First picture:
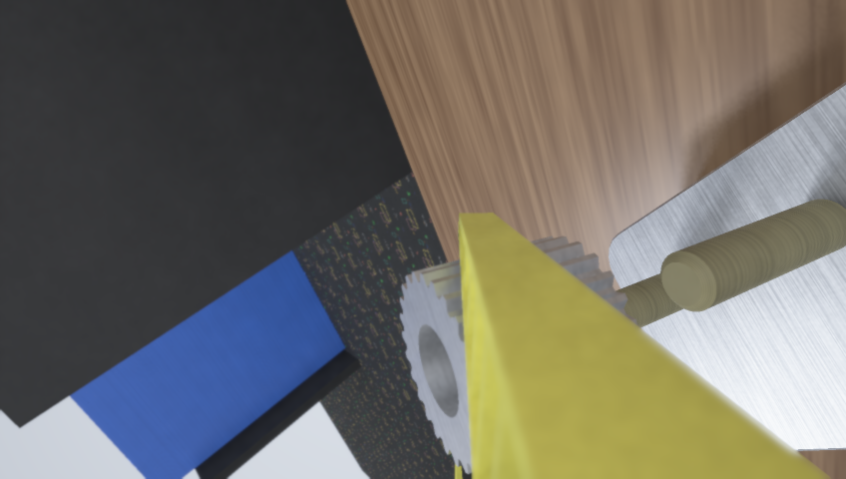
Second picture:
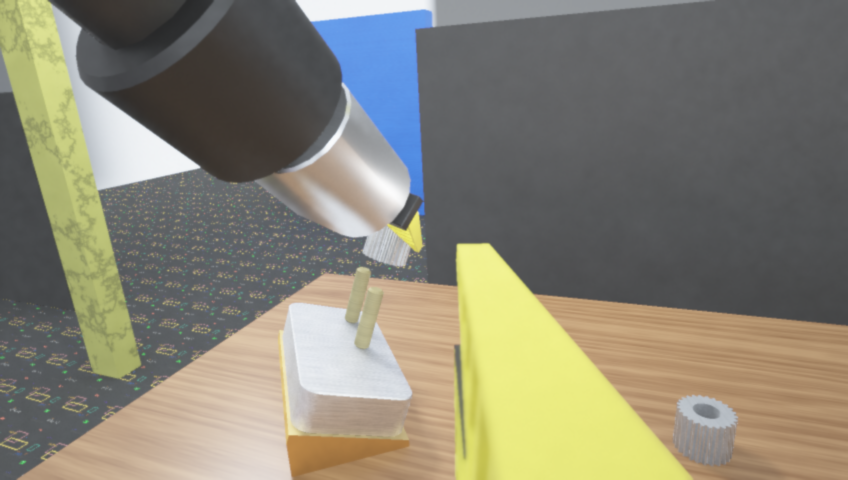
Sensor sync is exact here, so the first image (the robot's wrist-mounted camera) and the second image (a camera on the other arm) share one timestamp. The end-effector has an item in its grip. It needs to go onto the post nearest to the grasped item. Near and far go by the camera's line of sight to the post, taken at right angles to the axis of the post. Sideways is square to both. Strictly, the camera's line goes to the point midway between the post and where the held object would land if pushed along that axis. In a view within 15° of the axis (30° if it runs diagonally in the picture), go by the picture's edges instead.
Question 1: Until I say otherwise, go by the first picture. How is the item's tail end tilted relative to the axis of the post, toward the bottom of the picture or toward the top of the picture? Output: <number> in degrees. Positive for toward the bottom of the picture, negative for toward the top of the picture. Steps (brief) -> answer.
Leading end at [573, 324]
20 mm back along its center line: [454, 364]
If it were straight, that would be at [459, 371]
The difference has a component of 8.3 px toward the top of the picture
At about 7.54 px/mm, that's 8.3 / 7.54 = 1.1 mm
Its tail end leans asin(1.1 / 20) = 3° that way, so its leading end points toward the bottom of the picture
Answer: -3
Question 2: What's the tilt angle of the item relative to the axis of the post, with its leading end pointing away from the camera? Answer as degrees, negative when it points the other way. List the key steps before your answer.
Leading end at [573, 324]
20 mm back along its center line: [454, 364]
If it were straight, that would be at [459, 371]
The difference has a component of 1.5 px further from the camera
At about 2.66 px/mm, that's 1.5 / 2.66 = 0.6 mm
Its tail end leans asin(0.6 / 20) = 2° that way, so its leading end points nearer to the camera
Answer: -2
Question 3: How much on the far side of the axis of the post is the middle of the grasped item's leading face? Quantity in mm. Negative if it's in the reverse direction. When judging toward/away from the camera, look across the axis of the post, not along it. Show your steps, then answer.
The first picture: leading end at [573, 324], post at [680, 284]
The second picture: leading end at [384, 258], post at [376, 289]
Let g be the gap along the axis, d the offset away from the first picture's camera, and s the offset downward in the first picture
s ≈ -0.5 mm
In the first picture it looks 15.9 mm out along the axis: 0.7 g + 0.71 d = 15.9
In the second picture it looks 19.5 mm out along the axis: 0.95 g + 0.29 d - 0.09 s = 19.5
Solving: g = 19.5 mm, d = 3.2 mm
Answer: 3.2
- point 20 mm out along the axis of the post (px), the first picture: [584, 324]
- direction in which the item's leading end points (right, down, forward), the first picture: [0.92, -0.22, 0.34]
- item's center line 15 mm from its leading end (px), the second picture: [391, 235]
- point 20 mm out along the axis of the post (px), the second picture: [384, 258]
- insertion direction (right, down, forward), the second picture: [-0.27, 0.94, 0.19]
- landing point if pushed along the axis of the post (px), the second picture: [376, 287]
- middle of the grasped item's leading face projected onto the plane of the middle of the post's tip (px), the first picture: [665, 287]
